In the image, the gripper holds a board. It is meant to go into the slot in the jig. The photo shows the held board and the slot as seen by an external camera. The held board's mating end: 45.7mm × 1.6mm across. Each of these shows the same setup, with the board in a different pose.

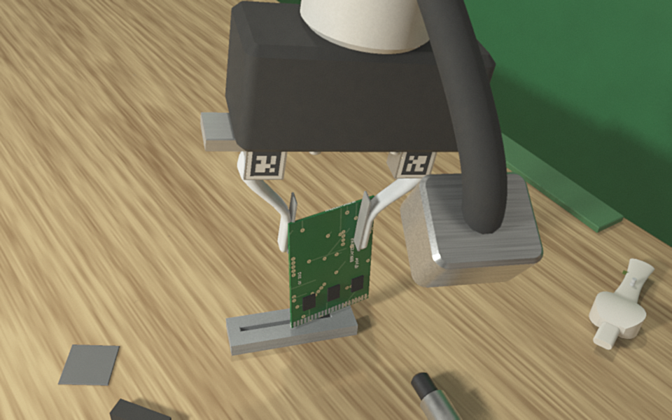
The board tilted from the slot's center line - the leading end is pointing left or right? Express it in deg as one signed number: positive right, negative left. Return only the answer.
2
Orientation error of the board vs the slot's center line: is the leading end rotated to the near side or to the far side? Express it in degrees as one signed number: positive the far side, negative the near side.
-2
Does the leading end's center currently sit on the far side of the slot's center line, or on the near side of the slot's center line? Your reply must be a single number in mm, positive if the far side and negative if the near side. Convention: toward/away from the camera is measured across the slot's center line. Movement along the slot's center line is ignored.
6.2
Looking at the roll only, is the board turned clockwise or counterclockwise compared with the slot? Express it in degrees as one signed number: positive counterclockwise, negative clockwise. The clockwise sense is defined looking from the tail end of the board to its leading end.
15
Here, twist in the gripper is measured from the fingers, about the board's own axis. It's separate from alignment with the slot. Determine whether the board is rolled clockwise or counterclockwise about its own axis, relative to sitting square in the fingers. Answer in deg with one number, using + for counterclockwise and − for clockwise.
16
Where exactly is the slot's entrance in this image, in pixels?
[286, 321]
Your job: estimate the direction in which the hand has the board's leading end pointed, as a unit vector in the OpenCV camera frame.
[-0.02, 0.80, 0.60]

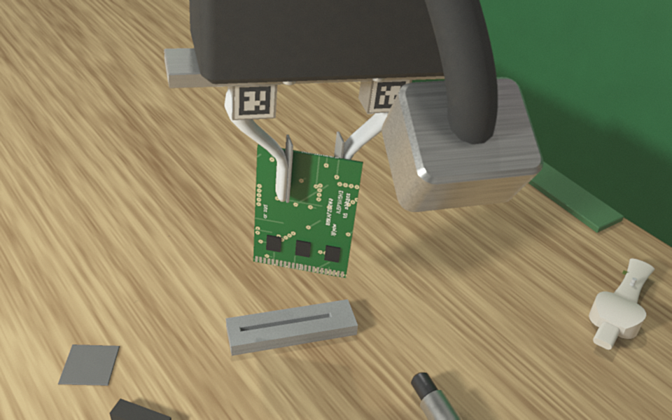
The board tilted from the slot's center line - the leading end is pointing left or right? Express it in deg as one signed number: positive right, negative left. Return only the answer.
-2
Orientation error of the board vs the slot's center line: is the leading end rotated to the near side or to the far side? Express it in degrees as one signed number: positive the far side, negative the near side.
-1
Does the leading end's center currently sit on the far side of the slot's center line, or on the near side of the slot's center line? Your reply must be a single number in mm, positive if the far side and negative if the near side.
1.7
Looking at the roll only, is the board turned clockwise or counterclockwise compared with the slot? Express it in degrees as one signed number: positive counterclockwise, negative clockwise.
-24
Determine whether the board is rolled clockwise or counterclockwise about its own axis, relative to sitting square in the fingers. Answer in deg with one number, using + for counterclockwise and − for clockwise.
-24
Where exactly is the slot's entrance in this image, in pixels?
[286, 321]
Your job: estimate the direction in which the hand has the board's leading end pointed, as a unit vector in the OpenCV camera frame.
[-0.10, 0.79, 0.61]

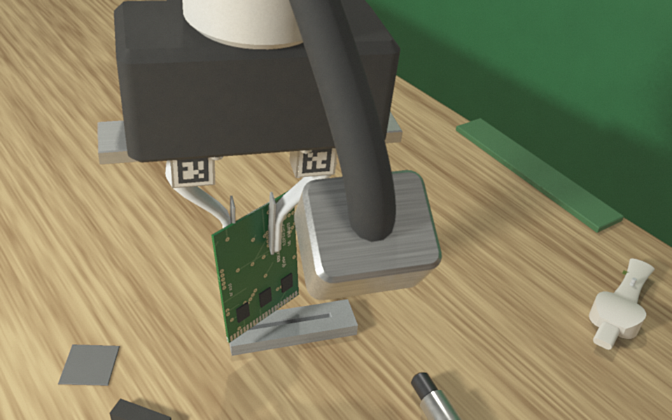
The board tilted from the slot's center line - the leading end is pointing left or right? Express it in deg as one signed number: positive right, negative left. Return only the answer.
3
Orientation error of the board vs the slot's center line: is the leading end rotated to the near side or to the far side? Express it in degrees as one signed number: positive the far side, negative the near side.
-1
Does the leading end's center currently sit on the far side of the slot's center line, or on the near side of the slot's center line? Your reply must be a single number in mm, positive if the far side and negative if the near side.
-5.5
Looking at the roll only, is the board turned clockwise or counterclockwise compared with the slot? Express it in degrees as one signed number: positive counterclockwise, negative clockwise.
31
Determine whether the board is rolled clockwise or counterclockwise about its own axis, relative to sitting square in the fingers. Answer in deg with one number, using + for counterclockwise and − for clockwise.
30
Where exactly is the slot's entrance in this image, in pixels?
[286, 321]
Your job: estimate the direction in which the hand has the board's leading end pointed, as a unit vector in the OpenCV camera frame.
[0.01, 0.79, 0.61]

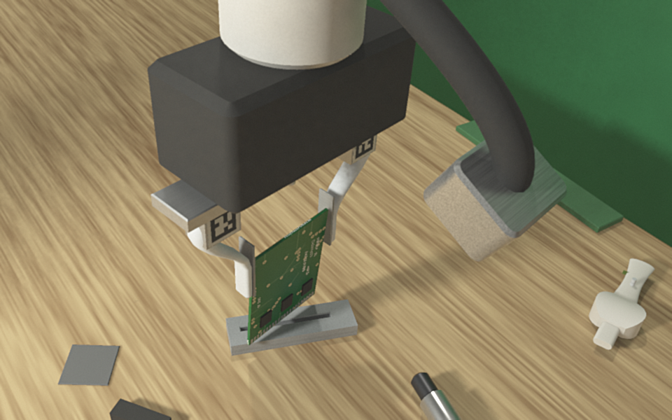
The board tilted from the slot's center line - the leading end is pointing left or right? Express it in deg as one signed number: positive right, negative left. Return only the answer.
-3
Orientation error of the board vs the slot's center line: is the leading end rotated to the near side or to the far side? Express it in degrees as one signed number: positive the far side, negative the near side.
9
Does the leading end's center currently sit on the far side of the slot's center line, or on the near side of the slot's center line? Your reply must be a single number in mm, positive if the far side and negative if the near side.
-1.4
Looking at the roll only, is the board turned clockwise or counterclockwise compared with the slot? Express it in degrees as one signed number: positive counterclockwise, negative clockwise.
32
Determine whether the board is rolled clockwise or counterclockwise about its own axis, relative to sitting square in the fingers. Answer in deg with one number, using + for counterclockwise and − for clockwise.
0
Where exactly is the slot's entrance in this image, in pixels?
[286, 321]
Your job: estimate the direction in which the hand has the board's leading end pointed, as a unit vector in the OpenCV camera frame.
[-0.12, 0.67, 0.74]

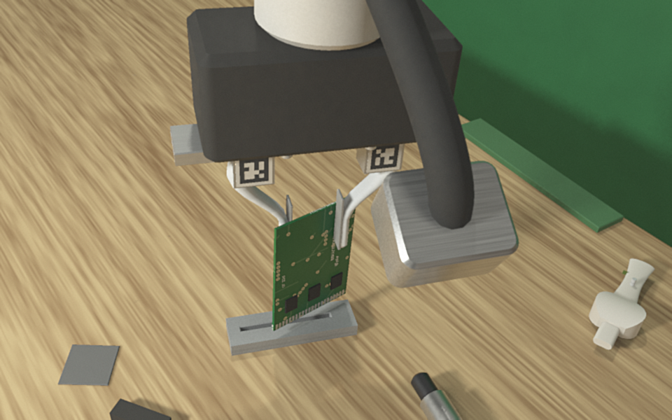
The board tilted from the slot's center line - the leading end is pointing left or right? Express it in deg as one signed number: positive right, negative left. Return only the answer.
-1
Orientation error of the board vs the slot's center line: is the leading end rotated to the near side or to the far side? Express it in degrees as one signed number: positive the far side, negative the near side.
1
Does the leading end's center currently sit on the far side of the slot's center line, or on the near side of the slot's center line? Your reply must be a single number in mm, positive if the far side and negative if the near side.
2.8
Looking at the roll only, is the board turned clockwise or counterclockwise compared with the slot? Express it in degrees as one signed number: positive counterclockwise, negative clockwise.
23
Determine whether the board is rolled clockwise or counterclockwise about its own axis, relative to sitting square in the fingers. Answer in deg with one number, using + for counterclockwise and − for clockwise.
23
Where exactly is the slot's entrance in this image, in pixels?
[286, 321]
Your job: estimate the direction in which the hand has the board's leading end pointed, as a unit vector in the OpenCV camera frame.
[-0.07, 0.77, 0.63]

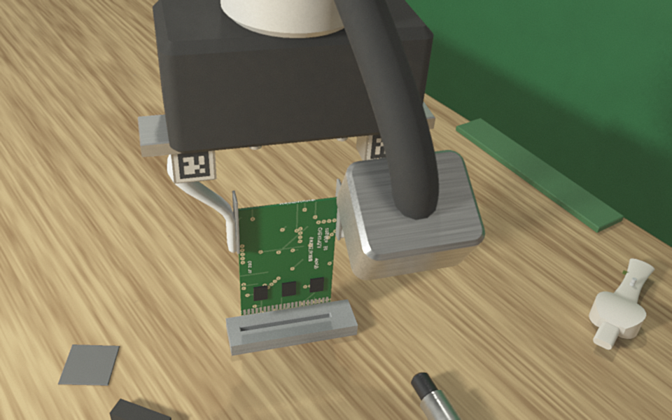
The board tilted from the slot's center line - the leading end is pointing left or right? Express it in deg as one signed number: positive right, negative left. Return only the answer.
0
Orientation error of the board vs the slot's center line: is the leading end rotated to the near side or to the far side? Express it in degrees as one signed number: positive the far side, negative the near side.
0
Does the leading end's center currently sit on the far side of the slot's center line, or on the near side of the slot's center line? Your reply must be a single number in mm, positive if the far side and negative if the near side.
0.0
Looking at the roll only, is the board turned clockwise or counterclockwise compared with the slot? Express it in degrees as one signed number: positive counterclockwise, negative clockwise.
0
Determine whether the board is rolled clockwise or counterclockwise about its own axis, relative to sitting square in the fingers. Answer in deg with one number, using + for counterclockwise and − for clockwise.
0
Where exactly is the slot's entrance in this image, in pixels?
[286, 321]
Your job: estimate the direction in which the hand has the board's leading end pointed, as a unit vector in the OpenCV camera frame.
[-0.06, 0.78, 0.62]

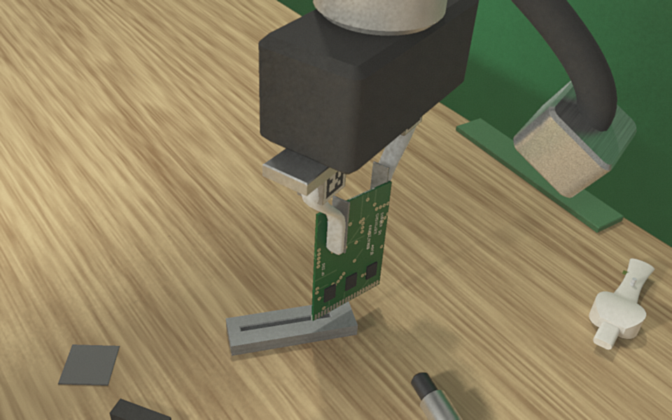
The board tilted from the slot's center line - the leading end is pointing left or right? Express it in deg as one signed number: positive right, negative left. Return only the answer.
0
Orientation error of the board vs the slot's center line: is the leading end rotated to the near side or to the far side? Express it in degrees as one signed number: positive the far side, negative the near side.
-2
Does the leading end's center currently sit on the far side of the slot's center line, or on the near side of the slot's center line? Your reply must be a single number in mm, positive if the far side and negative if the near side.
10.7
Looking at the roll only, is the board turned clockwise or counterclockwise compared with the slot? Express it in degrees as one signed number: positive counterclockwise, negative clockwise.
25
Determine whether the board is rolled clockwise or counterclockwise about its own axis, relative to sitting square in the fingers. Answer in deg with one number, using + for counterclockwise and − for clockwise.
-16
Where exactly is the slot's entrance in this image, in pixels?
[286, 321]
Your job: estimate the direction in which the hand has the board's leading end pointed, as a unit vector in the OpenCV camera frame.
[-0.05, 0.80, 0.59]
